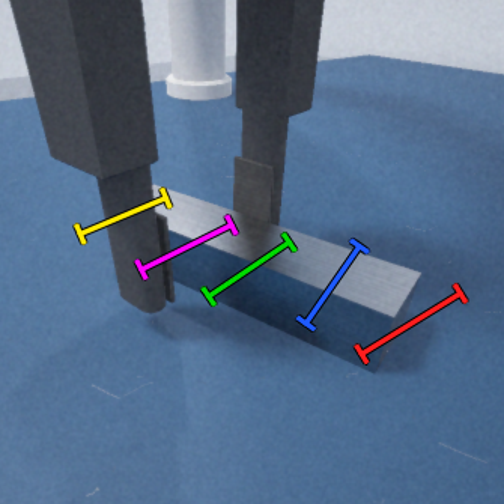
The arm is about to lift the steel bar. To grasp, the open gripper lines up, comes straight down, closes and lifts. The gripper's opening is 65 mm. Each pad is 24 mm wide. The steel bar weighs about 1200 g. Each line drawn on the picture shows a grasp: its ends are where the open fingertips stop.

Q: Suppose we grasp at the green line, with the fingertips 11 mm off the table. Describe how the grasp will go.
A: It's held firmly, and lifts cleanly.
